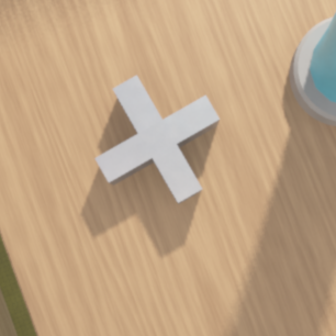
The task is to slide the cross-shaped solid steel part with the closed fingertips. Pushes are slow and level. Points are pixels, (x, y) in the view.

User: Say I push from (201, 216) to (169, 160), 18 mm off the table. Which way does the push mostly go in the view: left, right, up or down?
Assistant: up

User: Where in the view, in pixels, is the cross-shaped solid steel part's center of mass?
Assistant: (158, 141)

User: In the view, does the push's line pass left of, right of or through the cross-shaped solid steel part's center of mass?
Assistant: Through it

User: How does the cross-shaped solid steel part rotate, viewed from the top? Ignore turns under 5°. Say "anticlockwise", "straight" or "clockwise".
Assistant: straight
